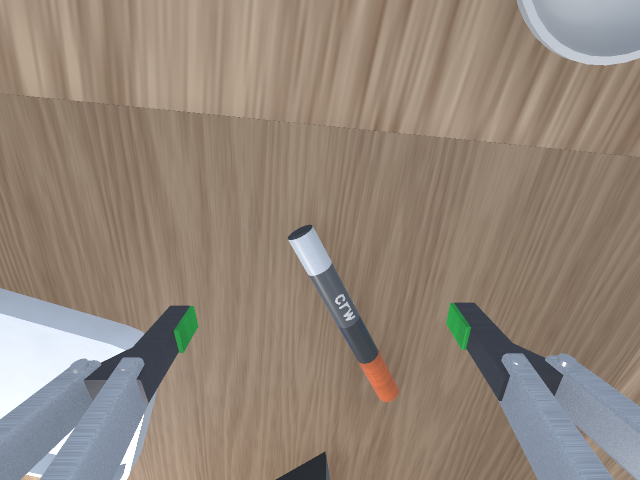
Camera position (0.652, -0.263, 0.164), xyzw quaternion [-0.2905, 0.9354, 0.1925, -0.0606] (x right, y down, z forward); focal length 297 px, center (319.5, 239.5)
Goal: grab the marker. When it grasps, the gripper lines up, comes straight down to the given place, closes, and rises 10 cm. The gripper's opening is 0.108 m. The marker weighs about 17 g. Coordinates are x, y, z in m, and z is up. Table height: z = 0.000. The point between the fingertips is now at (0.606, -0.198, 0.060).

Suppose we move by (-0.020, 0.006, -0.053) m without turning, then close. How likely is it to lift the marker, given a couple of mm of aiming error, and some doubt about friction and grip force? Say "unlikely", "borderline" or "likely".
borderline

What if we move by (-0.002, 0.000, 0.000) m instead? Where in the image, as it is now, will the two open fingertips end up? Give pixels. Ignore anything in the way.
(200, 317) and (450, 315)

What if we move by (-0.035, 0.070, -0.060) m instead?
(230, 352) and (381, 350)
